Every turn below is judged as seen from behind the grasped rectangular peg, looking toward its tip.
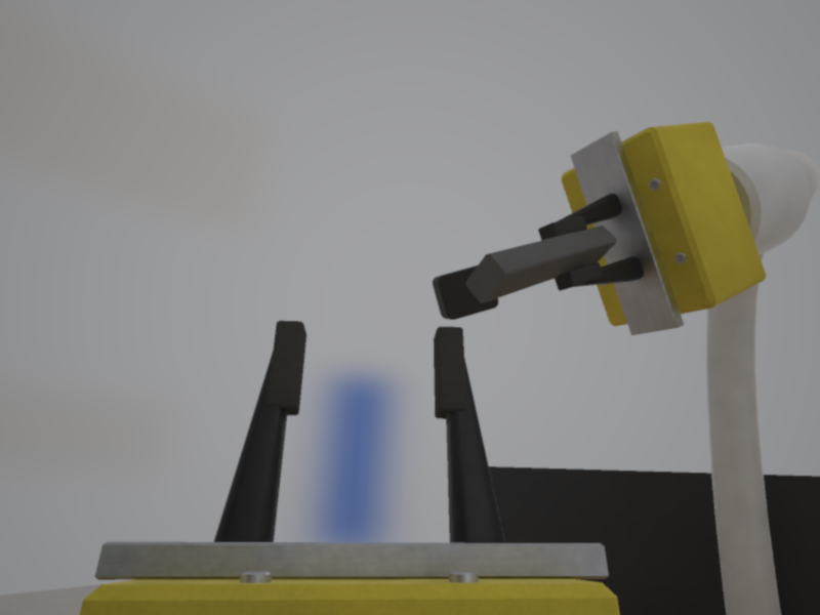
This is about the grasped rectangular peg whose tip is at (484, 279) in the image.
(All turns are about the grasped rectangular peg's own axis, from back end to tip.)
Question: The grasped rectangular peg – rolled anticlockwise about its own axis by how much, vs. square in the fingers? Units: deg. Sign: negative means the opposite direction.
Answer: -27
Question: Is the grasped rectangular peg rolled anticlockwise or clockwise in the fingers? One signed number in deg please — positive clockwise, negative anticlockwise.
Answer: 27
